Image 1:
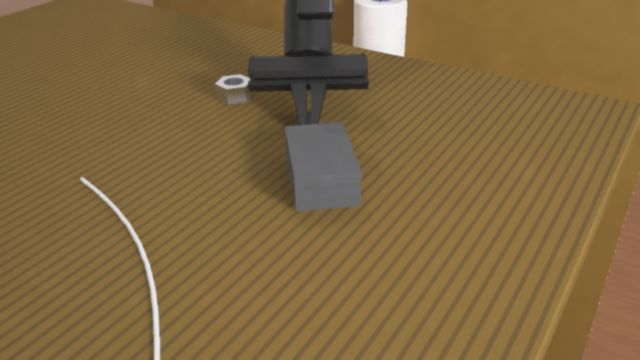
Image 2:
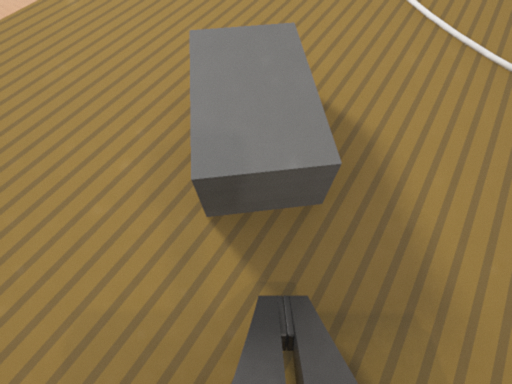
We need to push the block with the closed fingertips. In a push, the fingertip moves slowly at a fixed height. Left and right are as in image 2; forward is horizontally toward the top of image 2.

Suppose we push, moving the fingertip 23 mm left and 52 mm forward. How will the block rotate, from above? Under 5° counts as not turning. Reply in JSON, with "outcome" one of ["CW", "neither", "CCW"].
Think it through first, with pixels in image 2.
The push goes from (282, 302) to (229, 185).
In image 2, it goes mostly up.
The center of mass is at (253, 113). Projected to the push's height, it's at (253, 124).
The push's line passes left of the center of mass.
Pushing up, left of the center of mass, turns it clockwise.
Answer: {"outcome": "CW"}
